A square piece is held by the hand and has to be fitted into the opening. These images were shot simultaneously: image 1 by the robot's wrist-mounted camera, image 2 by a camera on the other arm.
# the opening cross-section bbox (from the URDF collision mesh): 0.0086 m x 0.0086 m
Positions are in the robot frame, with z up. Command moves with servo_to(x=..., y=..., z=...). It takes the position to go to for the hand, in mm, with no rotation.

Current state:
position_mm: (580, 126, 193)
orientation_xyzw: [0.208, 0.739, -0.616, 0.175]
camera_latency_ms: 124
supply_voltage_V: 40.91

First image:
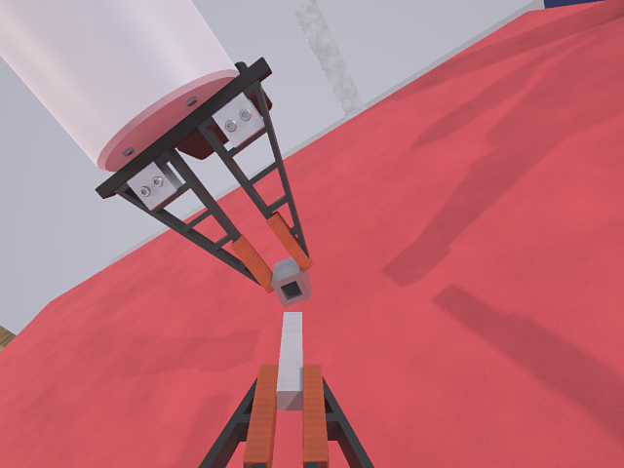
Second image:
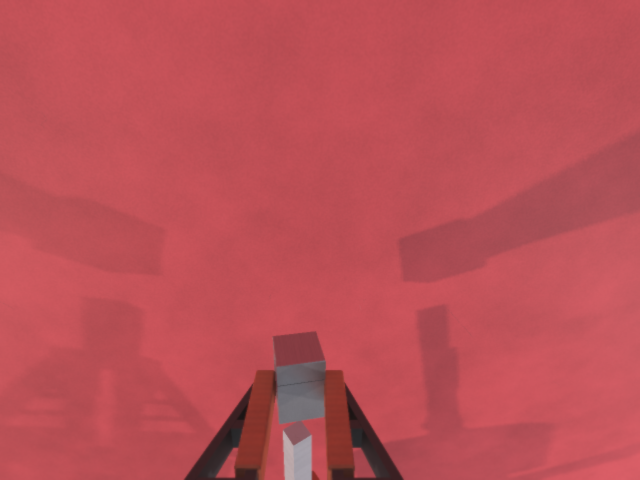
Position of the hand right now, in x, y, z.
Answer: (580, 126, 193)
